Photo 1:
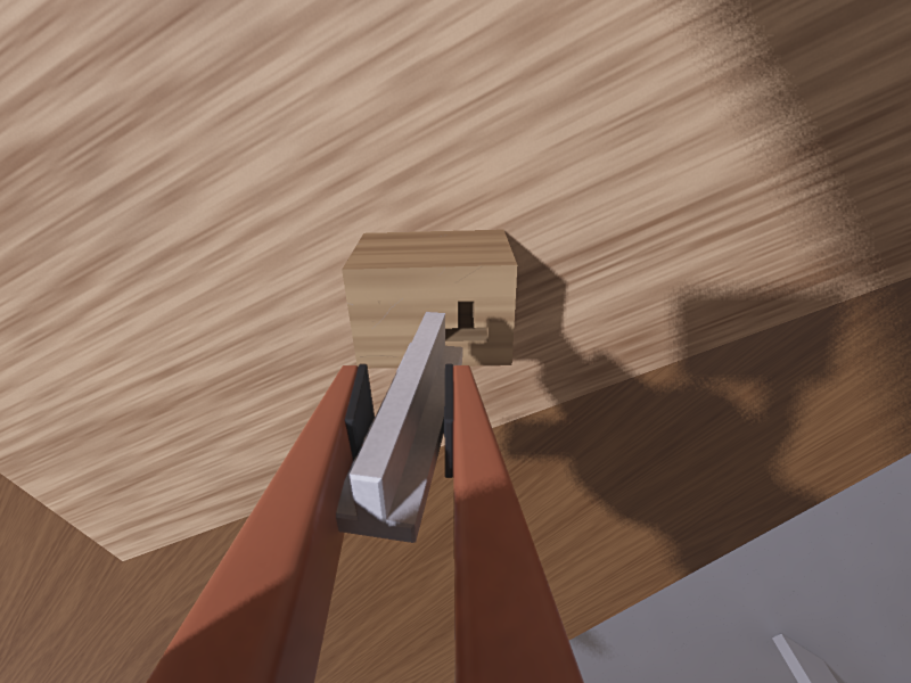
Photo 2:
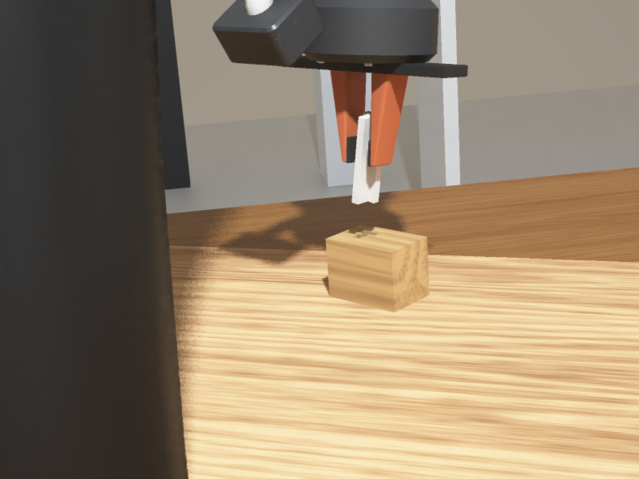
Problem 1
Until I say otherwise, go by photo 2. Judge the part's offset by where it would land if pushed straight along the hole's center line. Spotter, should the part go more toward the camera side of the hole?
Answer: No
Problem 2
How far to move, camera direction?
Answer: 11.4 mm away from the camera.
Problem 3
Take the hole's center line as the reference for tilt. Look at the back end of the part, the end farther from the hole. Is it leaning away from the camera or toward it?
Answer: Toward it
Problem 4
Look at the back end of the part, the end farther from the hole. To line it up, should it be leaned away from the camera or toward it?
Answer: Away
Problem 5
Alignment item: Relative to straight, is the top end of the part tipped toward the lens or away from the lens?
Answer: The top end is tipped 6° toward the lens.
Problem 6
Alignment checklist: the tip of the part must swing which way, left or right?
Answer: right
